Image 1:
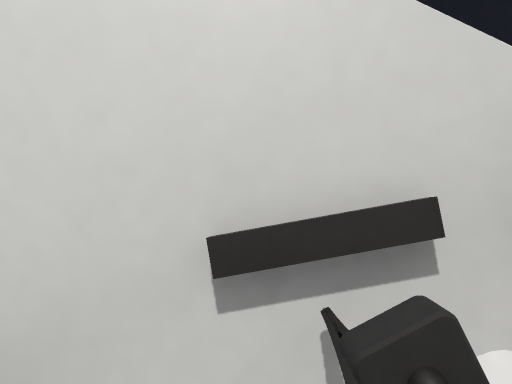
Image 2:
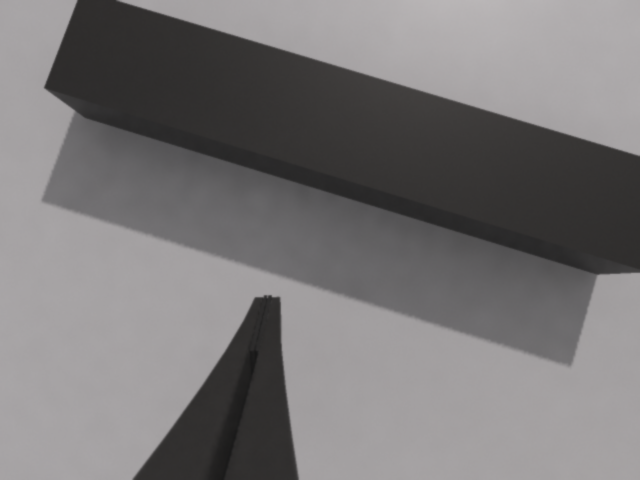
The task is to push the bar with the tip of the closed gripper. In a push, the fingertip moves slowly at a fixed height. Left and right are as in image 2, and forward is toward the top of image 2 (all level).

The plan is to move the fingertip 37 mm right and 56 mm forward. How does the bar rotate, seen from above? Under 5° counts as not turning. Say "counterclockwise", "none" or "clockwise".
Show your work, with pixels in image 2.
The push goes from (268, 308) to (406, 104).
In image 2, it goes mostly up.
The center of mass is at (353, 139).
The push's line passes right of the center of mass.
Pushing up, right of the center of mass, turns it counterclockwise.
Answer: counterclockwise
